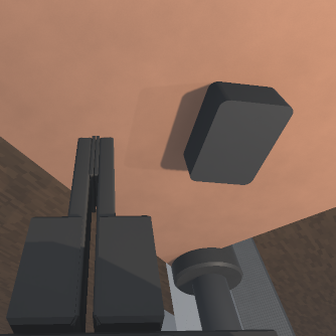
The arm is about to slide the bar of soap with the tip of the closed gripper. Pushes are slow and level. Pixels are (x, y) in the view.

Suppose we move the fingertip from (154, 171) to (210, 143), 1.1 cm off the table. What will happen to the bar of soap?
It slides, and turns counterclockwise by about 10° (seen from above).
